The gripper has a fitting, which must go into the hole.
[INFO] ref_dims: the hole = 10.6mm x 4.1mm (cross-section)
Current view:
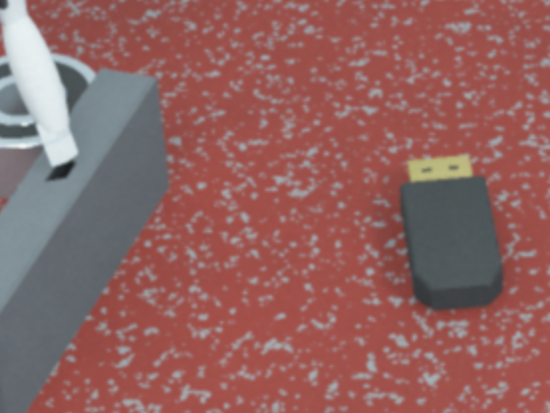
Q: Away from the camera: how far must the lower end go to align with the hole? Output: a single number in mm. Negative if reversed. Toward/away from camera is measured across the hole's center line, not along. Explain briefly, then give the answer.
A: Lower end at [67, 158], hole at [62, 169]
Gap along the axis ≈ 3.6 mm
Pushed straight in, it lands at [68, 170]
Its miss has a component of 1.9 px closer to the camera
Scale that way ≈ 2.45 px/mm
Offset = 1.9 / 2.45 = 0.8 mm
Answer: 0.8

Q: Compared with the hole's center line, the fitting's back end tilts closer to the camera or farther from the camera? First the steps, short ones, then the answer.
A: If it were straight, the fitting would be seen about 53° from end-on
It's seen about 76° from end-on
Its back end leans 76 - 53 = 23° farther from the camera, so its lower end points closer to the camera
Answer: farther

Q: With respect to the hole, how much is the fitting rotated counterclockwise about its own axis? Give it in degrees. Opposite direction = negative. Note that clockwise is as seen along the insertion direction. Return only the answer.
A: -8

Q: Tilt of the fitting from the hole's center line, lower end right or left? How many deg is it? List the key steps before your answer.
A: Lower end at [67, 158]
30 mm back along its center line: [24, 45]
If it were straight, that would be at [52, 58]
The difference has a component of 26.5 px left
At about 4.18 px/mm, that's 26.5 / 4.18 = 6.3 mm
Its back end leans asin(6.3 / 30) = 12° that way, so its lower end points right
Answer: right, 12°

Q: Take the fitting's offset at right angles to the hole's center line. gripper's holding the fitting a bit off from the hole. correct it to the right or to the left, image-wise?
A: to the left

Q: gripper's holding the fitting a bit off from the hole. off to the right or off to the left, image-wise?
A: to the right
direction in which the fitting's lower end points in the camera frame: [0.34, 0.90, 0.27]
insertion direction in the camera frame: [0.10, 0.77, 0.62]
